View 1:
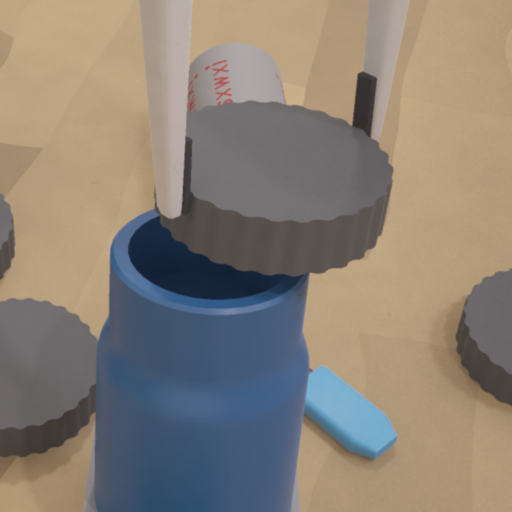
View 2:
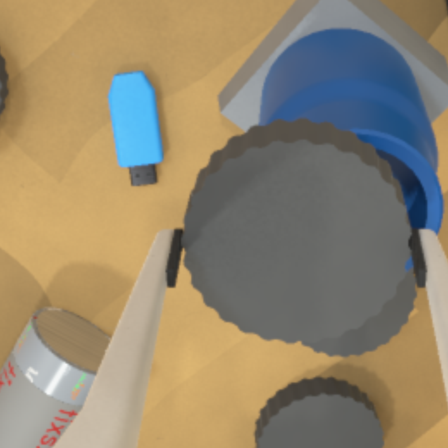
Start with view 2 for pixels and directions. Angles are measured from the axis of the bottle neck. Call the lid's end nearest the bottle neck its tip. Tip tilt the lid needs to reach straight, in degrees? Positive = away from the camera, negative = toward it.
-3°
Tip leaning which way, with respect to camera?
Away from the camera.
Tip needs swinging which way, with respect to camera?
Toward the camera.
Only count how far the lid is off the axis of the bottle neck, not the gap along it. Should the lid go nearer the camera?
No
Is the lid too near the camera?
Yes
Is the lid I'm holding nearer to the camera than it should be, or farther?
It's nearer than it should be.
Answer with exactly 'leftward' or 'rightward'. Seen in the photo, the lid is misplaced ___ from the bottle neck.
leftward
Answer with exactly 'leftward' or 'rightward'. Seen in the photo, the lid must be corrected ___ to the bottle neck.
rightward
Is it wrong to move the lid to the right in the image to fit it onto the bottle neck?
No
